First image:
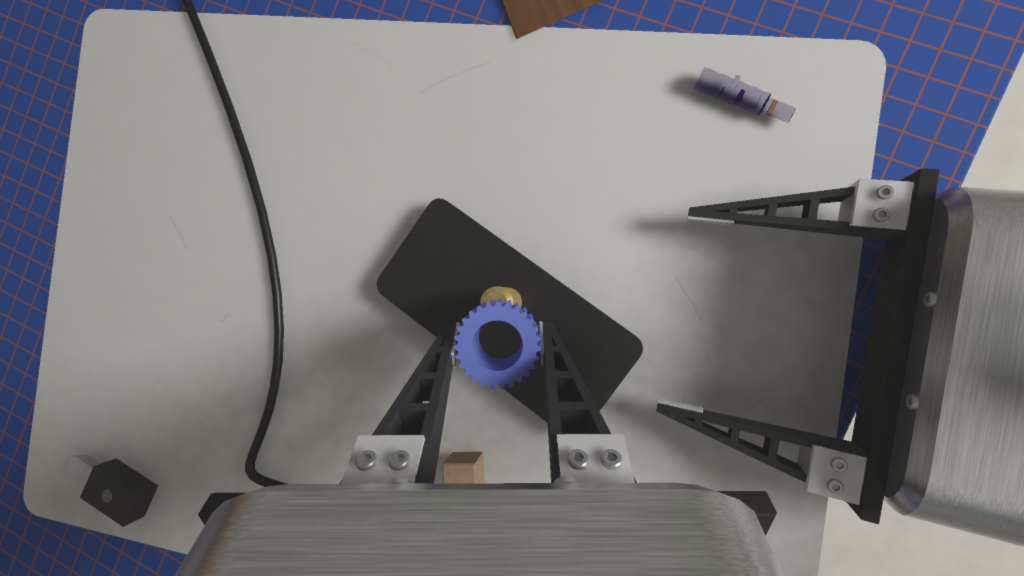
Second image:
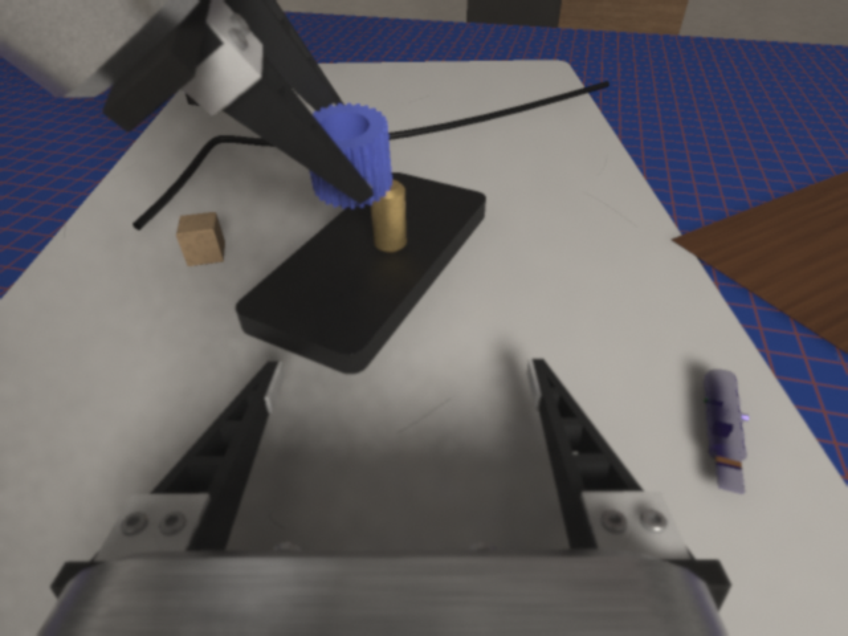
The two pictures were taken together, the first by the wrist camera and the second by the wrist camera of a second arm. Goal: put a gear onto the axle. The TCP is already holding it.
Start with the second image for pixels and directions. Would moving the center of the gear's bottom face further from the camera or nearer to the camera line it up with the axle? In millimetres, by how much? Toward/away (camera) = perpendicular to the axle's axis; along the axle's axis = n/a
further, 3.2 mm
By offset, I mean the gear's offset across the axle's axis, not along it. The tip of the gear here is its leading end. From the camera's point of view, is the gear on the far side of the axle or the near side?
The near side
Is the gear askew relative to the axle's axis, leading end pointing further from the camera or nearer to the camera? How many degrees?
further, 8°
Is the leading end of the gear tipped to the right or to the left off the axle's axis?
right
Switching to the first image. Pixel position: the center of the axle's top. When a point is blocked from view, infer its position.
(495, 303)
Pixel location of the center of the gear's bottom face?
(500, 336)
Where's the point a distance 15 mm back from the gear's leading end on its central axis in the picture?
(498, 342)
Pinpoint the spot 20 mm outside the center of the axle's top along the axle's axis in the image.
(484, 304)
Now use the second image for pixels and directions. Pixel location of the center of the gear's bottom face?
(352, 183)
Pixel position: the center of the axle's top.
(386, 185)
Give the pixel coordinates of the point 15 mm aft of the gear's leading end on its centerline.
(347, 147)
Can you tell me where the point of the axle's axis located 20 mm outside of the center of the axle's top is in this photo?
(383, 134)
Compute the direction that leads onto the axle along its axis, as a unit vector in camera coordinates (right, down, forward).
[0.01, 0.73, 0.68]
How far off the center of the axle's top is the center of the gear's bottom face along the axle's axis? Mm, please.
3.4 mm
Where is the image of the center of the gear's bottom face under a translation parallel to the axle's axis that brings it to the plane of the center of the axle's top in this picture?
(353, 191)
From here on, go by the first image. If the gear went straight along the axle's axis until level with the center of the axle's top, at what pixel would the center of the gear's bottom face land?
(502, 335)
